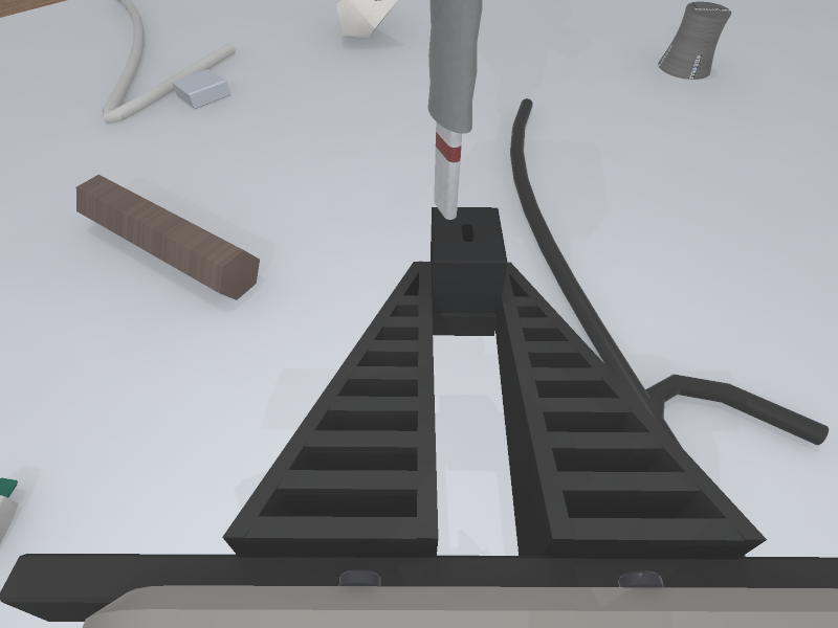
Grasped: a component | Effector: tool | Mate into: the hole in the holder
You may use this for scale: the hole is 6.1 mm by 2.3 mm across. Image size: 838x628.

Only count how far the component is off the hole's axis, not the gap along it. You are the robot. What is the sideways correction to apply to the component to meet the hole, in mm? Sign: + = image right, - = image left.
+4 mm
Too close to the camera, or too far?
Too close.
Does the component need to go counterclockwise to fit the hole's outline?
No
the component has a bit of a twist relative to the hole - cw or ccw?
ccw
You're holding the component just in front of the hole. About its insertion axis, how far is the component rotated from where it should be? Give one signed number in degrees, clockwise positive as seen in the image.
-22°
